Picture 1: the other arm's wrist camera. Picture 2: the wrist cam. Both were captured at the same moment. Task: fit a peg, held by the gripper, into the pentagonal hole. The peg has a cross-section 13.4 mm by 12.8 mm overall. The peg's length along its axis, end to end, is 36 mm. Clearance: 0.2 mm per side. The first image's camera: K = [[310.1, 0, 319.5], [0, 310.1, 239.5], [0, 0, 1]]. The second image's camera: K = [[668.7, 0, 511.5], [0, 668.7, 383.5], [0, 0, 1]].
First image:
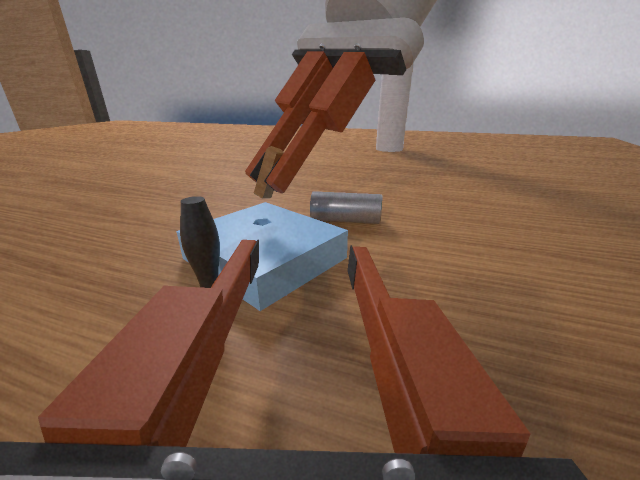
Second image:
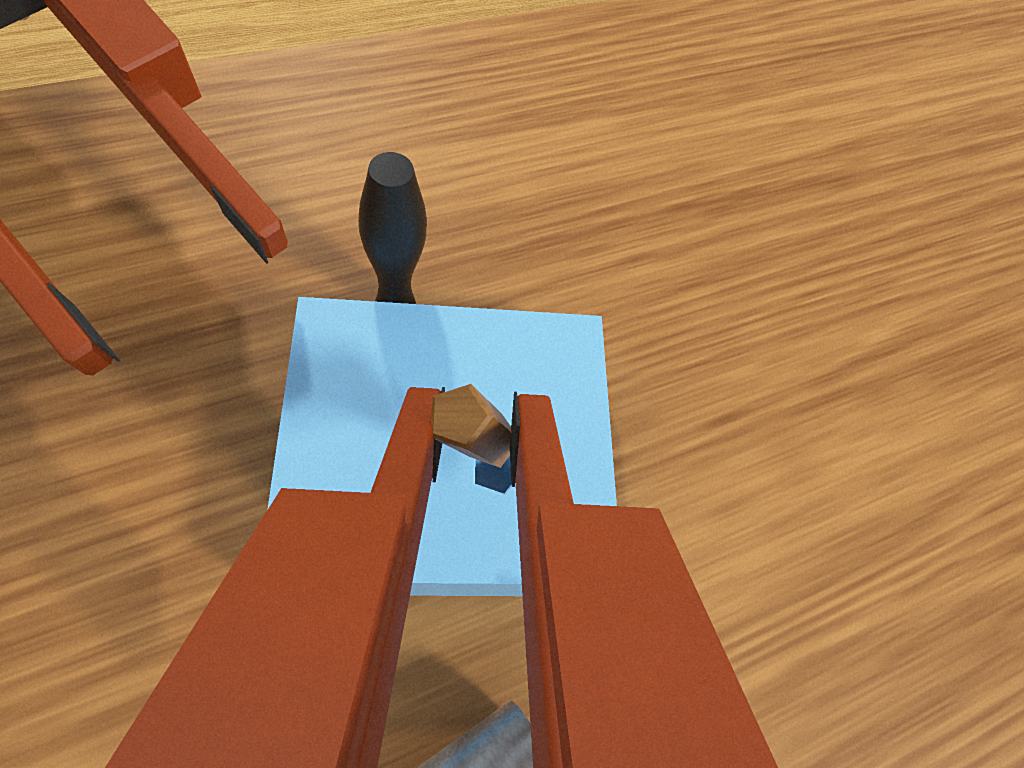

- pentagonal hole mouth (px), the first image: [262, 221]
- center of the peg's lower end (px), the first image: [262, 195]
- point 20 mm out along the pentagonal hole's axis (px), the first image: [259, 197]
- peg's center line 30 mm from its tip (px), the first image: [273, 157]
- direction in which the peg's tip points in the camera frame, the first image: [-0.36, 0.81, 0.46]
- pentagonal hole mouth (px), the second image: [496, 469]
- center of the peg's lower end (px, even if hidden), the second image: [493, 441]
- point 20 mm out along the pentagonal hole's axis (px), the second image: [505, 444]
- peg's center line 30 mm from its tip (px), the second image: [464, 420]
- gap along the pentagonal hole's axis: 22.3 mm
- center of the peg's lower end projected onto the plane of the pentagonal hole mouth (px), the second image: [484, 468]
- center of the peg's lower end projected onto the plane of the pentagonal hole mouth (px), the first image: [264, 223]

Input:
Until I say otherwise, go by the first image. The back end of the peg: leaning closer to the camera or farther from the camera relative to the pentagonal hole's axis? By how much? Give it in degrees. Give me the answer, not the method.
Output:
closer, 8°

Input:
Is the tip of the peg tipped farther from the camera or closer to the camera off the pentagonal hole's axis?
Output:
farther

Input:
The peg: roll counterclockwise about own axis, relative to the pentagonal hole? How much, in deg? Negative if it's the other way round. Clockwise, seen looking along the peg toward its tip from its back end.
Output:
-3

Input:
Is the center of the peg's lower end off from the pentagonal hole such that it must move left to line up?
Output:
yes

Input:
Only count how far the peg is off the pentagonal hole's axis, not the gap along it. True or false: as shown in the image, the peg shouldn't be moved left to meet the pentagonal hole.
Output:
False

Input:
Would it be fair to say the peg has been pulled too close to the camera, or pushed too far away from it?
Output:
pulled

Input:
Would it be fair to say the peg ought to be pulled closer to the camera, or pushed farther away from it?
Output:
pushed

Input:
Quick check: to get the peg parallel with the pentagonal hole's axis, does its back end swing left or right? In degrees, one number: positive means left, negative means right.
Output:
20

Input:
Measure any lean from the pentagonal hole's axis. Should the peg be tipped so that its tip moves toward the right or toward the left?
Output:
Its tip should move toward the right.

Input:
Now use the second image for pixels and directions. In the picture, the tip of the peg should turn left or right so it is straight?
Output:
left

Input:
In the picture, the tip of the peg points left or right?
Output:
right
